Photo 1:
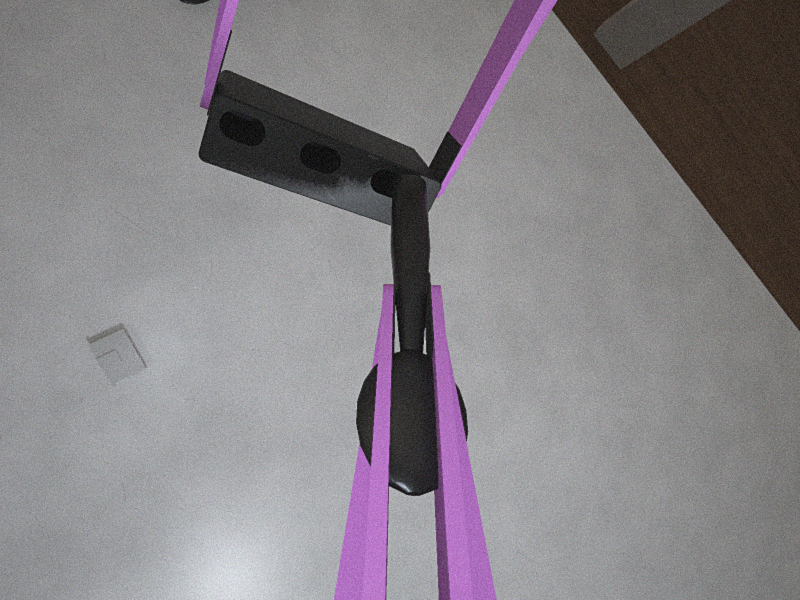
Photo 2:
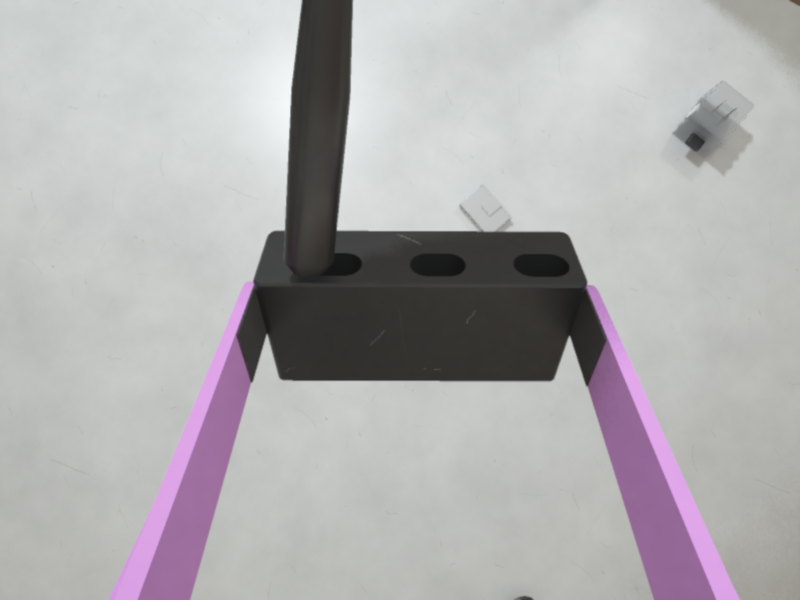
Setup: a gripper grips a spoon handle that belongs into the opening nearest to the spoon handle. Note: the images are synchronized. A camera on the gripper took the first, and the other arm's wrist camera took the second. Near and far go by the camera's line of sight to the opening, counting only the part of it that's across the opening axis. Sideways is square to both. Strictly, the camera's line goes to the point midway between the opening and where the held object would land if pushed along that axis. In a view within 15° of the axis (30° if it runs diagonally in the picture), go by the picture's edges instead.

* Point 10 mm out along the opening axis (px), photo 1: (394, 193)
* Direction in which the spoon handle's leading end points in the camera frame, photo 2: [-0.16, 0.84, 0.51]

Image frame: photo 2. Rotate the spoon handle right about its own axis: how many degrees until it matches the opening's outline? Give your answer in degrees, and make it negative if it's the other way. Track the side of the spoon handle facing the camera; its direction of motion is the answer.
-19
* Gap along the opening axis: 0.12 cm
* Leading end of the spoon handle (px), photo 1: (409, 179)

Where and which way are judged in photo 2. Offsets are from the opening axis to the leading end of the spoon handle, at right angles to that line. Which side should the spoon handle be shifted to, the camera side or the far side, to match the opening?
The far side, 3.7 mm.

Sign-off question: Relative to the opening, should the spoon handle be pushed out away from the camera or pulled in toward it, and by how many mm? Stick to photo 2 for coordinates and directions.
Out away from the camera, 3.7 mm
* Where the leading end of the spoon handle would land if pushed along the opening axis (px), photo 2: (308, 275)

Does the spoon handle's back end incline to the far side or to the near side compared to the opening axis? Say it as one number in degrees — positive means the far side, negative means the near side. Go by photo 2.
11

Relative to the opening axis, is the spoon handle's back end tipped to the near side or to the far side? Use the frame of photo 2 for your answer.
Far side
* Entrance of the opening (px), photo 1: (389, 184)
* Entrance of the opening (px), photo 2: (334, 264)

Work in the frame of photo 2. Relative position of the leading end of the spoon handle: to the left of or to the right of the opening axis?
Left

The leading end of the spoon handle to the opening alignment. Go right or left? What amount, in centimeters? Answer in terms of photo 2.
Right, 0.78 cm
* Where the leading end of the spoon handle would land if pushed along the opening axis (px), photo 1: (408, 178)
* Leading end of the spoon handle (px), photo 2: (307, 272)

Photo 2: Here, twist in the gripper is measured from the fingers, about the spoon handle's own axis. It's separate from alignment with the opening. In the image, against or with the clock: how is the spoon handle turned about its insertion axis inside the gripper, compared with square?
with the clock
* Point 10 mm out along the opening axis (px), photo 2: (331, 236)
